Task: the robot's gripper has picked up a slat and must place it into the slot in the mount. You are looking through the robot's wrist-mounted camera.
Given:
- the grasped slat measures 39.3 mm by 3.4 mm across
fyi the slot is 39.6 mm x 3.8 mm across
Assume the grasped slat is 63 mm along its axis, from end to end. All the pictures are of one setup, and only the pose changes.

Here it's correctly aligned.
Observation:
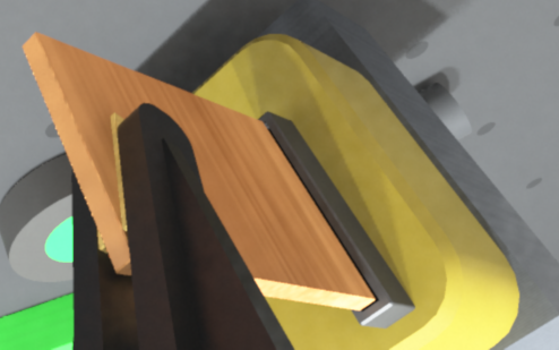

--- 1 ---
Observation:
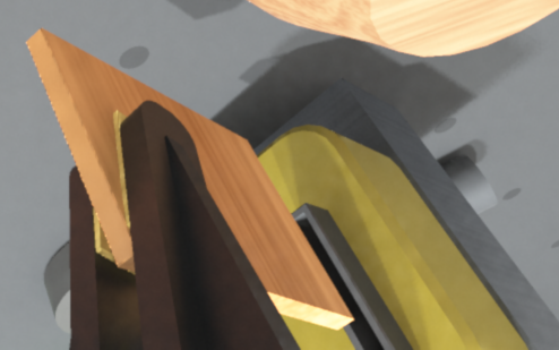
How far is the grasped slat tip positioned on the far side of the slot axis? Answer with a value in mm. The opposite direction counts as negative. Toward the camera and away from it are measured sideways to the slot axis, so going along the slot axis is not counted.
-0.4
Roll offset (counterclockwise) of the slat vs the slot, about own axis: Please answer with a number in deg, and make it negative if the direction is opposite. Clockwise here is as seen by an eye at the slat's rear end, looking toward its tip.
1
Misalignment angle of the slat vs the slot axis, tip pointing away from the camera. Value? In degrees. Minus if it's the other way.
5
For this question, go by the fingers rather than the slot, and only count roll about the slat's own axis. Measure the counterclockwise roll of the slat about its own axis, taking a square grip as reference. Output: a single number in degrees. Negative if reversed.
0

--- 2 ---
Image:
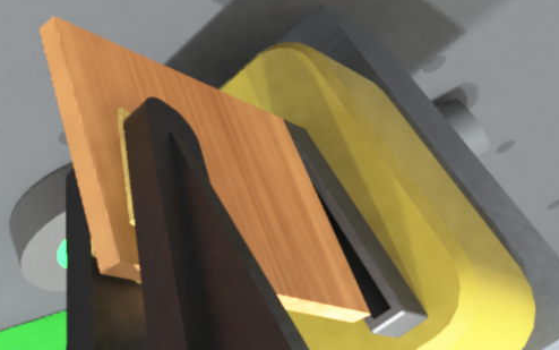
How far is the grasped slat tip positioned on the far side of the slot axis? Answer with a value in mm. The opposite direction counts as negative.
0.0
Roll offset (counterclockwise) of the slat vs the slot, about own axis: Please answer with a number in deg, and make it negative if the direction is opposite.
-8
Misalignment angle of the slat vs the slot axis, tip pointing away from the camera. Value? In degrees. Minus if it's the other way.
0
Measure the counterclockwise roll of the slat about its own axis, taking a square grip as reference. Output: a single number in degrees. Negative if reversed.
-8

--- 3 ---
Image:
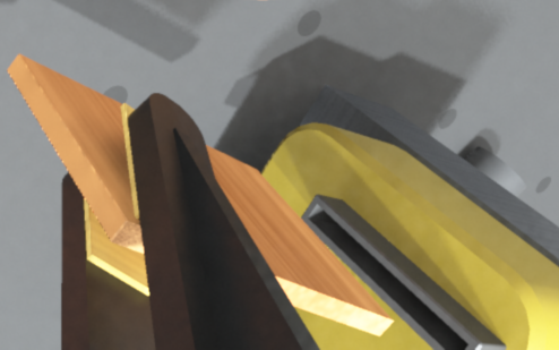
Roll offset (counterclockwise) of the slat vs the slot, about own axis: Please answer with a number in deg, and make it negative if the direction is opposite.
-3
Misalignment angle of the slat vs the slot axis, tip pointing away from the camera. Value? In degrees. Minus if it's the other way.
3
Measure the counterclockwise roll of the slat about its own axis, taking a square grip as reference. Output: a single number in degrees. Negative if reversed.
13

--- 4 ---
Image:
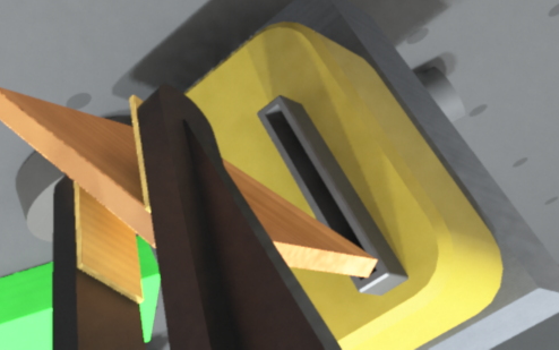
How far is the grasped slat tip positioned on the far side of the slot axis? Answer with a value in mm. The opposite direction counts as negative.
-2.0
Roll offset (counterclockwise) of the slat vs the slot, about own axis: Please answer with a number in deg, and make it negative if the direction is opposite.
27
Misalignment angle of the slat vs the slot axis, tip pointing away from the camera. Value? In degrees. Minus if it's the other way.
2
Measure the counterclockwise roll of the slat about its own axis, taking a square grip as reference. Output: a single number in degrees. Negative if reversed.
24

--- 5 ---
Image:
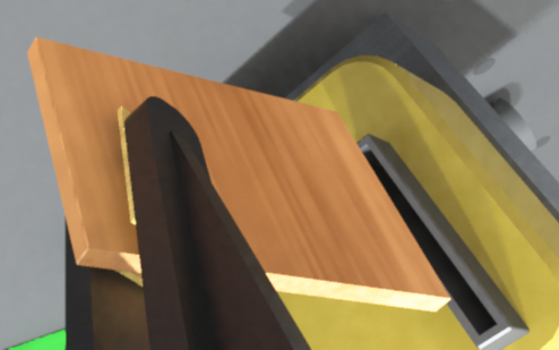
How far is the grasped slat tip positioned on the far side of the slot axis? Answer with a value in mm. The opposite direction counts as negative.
-2.3
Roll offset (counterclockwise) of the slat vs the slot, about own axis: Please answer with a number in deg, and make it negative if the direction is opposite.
0
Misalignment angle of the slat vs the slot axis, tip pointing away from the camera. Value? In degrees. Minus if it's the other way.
-17
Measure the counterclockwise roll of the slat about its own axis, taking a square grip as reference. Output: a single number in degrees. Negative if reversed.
-1

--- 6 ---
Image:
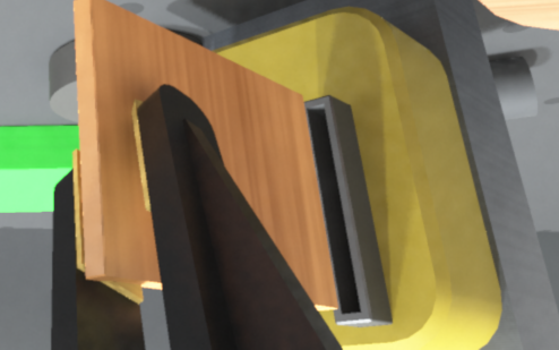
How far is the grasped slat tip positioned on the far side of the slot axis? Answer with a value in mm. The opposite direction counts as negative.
0.0
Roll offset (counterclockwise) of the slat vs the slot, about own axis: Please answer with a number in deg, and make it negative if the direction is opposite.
0
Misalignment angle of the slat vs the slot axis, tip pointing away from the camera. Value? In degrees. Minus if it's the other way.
0
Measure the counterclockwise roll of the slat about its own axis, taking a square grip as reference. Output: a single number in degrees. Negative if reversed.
-25
